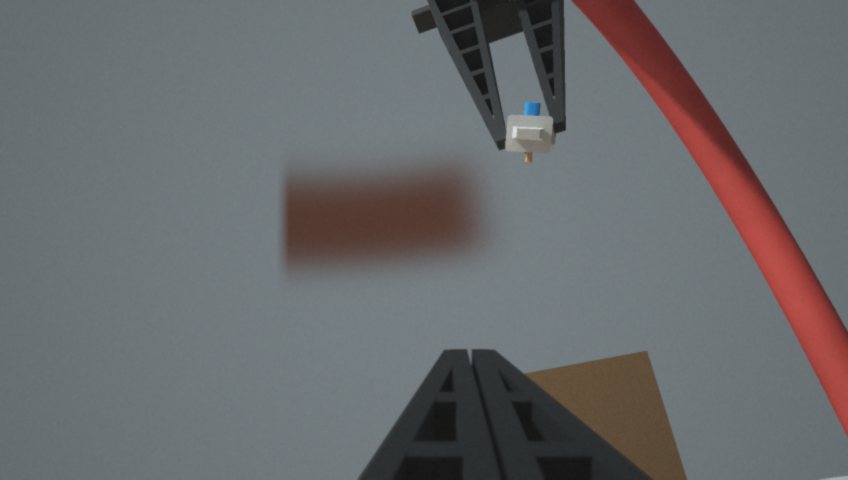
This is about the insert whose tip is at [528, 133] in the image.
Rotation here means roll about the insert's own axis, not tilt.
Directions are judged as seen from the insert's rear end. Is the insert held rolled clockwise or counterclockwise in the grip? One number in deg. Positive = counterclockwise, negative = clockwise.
20
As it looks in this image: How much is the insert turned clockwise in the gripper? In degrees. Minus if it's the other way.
20
